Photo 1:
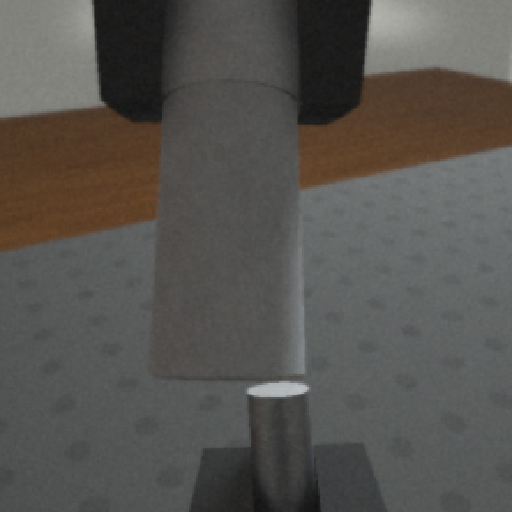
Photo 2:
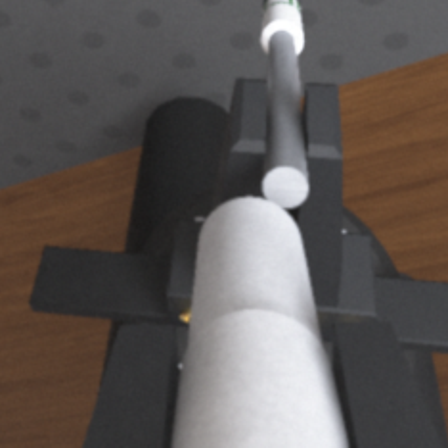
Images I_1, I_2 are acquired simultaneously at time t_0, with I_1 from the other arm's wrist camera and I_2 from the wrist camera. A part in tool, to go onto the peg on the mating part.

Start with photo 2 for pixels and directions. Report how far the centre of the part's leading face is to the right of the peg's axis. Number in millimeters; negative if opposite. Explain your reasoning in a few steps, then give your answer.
Leading end at [249, 246], peg at [285, 187]
Gap along the axis ≈ 2.9 mm
Pushed straight on, it lands at [250, 232]
Its miss has a component of 33.5 px to the left
Scale that way ≈ 7.56 px/mm
Offset = 33.5 / 7.56 = 4.4 mm
Answer: -4.4
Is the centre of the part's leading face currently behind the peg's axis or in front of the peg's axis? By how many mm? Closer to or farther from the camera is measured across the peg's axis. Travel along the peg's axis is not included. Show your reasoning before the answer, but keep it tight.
Photo 2: leading end at [249, 246], peg at [285, 187]
Photo 1: leading end at [226, 376], peg at [277, 389]
Let g be the gap along the axis, d the offset away from photo 2's camera, and s the offset to the right in photo 2
s ≈ -4.4 mm
In photo 2 it looks 7.3 mm out along the axis: 0.52 g + 0.85 d + 0.04 s = 7.3
In photo 1 it looks 1.3 mm out along the axis: 0.98 g - 0.22 d = 1.3
Solving: g = 2.9 mm, d = 7.0 mm
Answer: behind, 7.0 mm
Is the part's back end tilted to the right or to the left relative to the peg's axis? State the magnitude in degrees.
right, 4 deg
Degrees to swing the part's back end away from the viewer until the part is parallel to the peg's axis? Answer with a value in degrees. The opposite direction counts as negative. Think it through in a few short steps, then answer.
If it were straight, the part would be seen about 36° from end-on
It's seen about 28° from end-on
Its back end leans 36 - 28 = 8° toward the viewer, so its leading end points away from the viewer
Answer: +8
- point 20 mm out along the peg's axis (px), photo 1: [263, 182]
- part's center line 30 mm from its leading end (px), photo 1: [230, 60]
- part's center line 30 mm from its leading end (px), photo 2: [258, 430]
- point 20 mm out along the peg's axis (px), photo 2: [287, 297]
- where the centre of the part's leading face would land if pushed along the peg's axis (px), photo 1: [228, 412]
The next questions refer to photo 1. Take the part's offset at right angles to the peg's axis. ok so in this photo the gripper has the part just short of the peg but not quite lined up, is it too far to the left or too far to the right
too far to the left
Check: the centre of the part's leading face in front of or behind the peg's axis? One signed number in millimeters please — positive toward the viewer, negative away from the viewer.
+6.9
